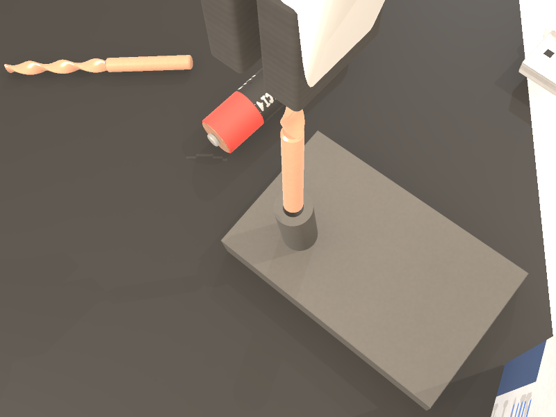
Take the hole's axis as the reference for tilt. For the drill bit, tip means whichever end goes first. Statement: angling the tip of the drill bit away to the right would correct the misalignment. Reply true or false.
true
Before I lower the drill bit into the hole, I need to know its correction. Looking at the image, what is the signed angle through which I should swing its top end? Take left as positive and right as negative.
6°
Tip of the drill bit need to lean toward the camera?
No
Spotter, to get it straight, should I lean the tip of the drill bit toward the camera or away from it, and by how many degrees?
Away from the camera, 6°
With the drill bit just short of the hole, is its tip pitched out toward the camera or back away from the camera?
Out toward the camera
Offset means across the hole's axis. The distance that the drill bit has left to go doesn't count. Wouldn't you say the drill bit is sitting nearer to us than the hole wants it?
Yes
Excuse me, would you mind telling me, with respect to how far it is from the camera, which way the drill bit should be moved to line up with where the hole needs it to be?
Farther from the camera
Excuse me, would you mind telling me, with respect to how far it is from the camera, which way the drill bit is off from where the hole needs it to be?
Too near the camera
